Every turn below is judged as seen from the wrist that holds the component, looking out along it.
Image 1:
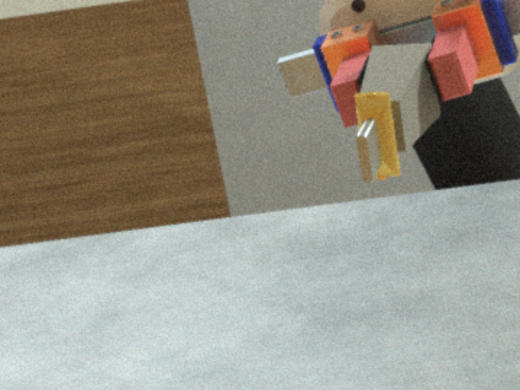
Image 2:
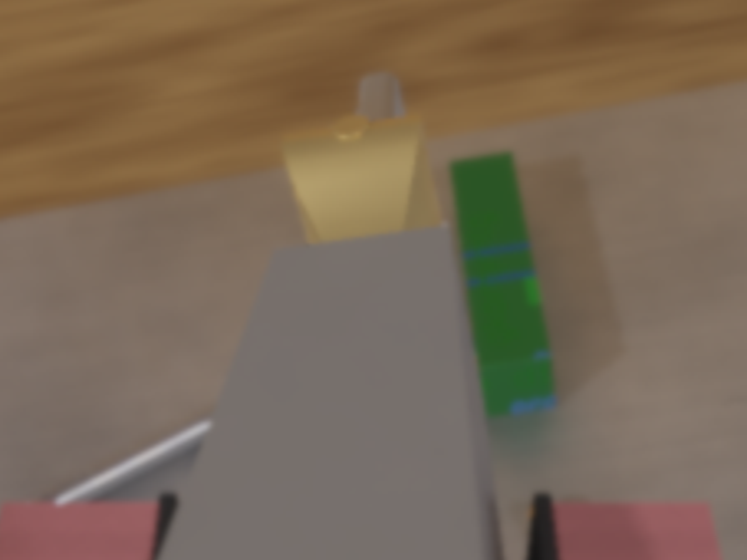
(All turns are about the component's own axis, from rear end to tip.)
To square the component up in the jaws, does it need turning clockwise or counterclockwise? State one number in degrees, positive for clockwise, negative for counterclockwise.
+12
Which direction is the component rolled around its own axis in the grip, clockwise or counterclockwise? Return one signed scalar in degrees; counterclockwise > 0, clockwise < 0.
+12
